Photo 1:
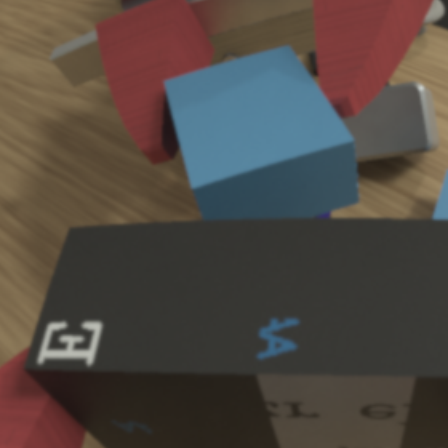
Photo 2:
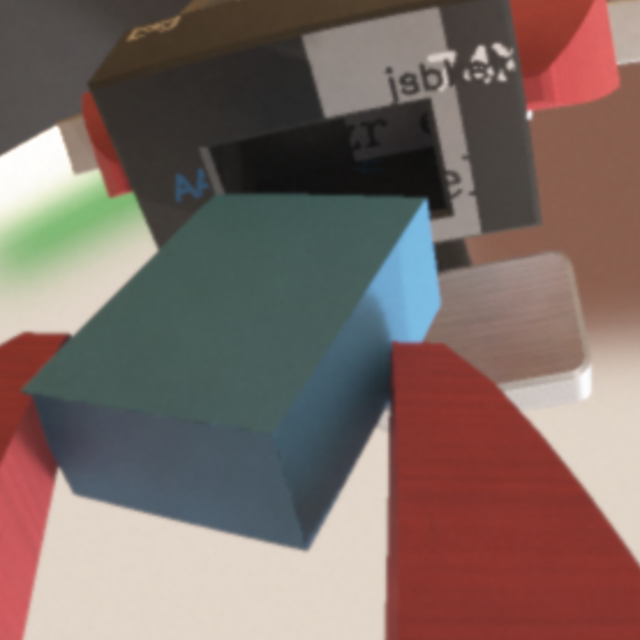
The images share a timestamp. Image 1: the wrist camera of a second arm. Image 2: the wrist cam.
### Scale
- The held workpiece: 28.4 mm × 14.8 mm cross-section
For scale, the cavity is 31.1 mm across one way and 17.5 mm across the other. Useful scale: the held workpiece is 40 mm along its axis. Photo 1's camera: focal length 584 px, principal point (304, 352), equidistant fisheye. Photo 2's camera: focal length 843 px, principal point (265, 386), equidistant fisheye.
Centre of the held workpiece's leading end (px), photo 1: (280, 195)
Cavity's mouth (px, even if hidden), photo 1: (272, 275)
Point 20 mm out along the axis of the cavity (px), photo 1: (282, 185)
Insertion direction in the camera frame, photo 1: [-0.05, 0.87, -0.48]
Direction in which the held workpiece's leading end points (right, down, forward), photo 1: [0.29, 0.78, -0.55]
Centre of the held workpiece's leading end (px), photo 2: (326, 246)
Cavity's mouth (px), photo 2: (329, 180)
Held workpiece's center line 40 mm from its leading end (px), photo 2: (159, 466)
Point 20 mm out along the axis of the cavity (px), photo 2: (325, 257)
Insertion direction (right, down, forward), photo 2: [0.09, -0.67, 0.73]
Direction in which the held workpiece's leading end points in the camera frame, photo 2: [0.44, -0.63, 0.65]
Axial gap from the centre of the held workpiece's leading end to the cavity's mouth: 17.3 mm
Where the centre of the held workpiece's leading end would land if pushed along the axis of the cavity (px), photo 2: (329, 181)
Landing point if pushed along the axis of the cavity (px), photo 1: (272, 274)
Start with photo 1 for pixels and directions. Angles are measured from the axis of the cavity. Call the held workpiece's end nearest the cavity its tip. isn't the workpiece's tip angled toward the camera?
yes
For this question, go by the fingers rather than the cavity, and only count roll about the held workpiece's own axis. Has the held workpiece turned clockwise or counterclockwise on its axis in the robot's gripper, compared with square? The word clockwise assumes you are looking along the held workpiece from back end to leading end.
Counterclockwise
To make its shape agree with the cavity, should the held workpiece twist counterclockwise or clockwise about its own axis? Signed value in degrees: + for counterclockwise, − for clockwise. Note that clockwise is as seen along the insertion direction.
3
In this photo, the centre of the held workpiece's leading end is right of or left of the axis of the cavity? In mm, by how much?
Left, 0.1 mm
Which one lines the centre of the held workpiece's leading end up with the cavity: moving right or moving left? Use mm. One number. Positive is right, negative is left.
0.1
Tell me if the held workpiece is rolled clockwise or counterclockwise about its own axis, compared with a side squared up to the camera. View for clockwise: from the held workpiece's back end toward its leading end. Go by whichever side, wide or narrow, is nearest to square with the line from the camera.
Counterclockwise
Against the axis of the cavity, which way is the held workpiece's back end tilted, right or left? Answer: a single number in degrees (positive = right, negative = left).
-19
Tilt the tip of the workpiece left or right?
Left
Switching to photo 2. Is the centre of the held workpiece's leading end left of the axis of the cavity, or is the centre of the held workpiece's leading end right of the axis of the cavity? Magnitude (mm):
0.0 mm
